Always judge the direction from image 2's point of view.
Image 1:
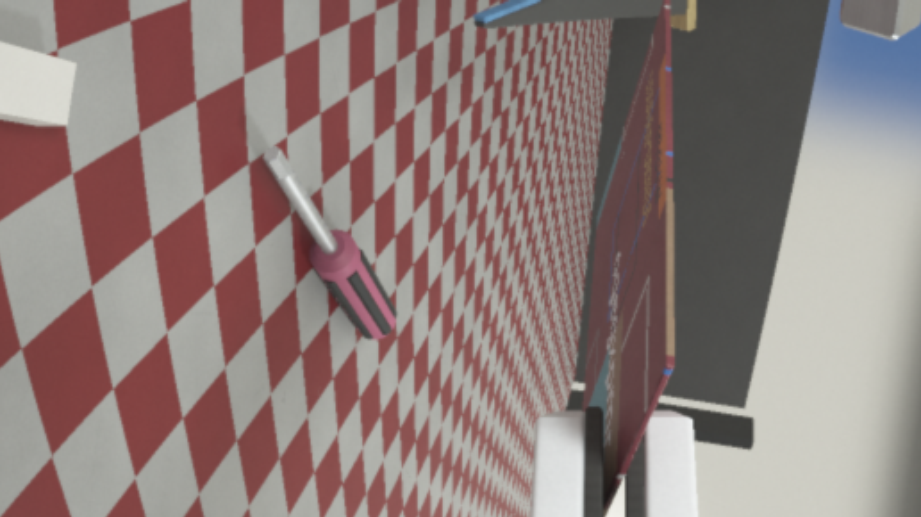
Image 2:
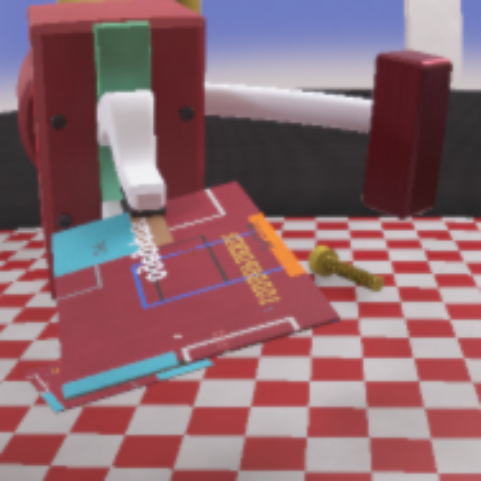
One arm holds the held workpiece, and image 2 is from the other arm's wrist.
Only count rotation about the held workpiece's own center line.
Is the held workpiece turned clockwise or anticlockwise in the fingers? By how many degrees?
13° anticlockwise
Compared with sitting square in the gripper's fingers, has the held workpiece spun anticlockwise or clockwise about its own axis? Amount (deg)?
13° anticlockwise
